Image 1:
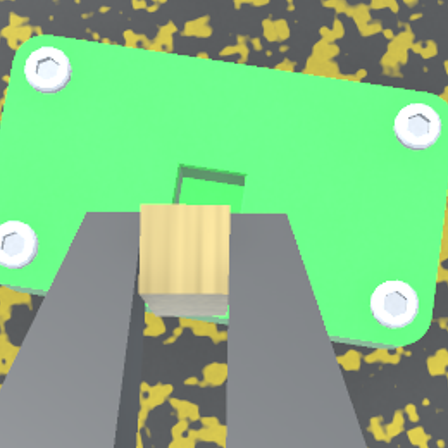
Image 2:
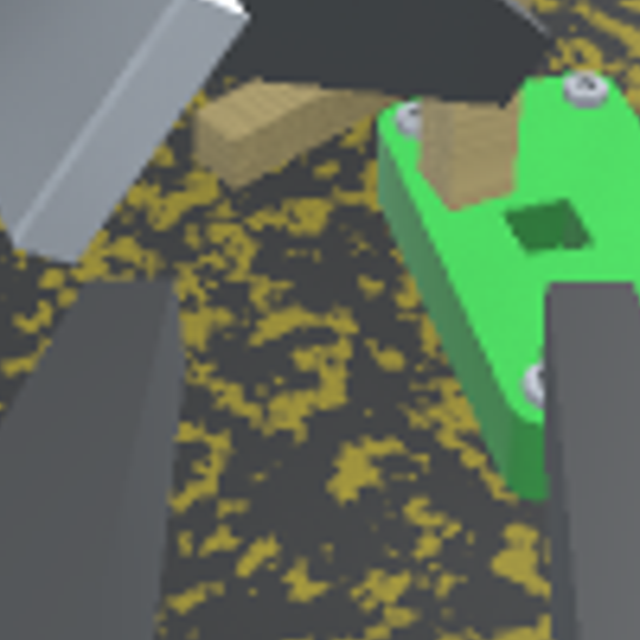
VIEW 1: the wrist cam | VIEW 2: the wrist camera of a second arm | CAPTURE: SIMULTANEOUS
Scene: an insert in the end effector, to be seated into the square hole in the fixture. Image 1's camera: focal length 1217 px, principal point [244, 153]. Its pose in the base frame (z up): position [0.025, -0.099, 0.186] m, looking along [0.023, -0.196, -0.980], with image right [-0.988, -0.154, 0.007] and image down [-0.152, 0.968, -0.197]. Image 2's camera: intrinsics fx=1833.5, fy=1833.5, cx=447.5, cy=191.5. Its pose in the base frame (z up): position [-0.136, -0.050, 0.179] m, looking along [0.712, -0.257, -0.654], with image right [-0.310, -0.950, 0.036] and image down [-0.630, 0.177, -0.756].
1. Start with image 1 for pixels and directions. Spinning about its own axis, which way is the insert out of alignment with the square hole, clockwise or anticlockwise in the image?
It's out anticlockwise.

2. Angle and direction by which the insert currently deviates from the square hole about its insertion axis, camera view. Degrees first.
9° counterclockwise

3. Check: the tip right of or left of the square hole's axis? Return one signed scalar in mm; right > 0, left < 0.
-1.9

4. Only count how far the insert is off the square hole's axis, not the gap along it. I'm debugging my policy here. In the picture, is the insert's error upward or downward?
Downward

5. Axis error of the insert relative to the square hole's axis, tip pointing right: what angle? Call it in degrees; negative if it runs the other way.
-1

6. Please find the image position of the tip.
[191, 280]

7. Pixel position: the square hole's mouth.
[208, 203]

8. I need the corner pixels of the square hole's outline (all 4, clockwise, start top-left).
[180, 166], [246, 176], [235, 241], [169, 230]

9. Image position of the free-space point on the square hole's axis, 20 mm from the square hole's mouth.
[204, 178]

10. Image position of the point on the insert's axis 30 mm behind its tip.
[185, 254]

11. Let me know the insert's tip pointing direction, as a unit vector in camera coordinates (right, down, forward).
[-0.02, 0.20, 0.98]

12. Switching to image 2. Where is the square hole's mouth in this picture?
[547, 227]

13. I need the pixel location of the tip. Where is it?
[465, 180]

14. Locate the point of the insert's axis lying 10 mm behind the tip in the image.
[468, 121]

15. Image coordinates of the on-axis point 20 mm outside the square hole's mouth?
[558, 111]

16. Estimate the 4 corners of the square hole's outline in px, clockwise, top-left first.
[502, 211], [567, 199], [592, 244], [526, 257]

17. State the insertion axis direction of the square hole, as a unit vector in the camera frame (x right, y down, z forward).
[-0.04, 0.76, 0.65]

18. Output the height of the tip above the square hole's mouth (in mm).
11.2 mm

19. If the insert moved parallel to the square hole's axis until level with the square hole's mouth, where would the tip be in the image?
[461, 244]

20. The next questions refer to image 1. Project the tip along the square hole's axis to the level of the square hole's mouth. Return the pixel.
[194, 288]
